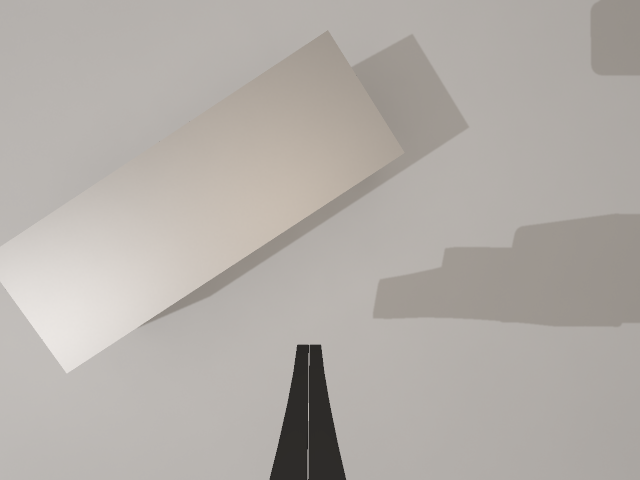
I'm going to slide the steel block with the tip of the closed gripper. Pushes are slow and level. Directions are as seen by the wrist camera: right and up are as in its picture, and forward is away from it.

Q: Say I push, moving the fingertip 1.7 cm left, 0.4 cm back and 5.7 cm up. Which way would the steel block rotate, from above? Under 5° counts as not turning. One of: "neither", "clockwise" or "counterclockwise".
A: counterclockwise
